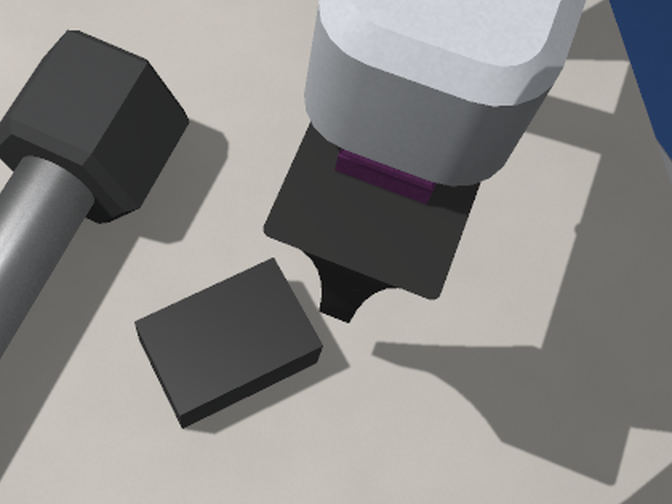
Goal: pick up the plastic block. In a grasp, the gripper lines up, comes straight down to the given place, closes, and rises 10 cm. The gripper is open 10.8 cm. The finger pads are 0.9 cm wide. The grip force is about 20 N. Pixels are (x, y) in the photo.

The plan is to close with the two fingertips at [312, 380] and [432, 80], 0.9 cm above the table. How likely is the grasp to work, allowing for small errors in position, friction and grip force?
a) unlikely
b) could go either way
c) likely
a
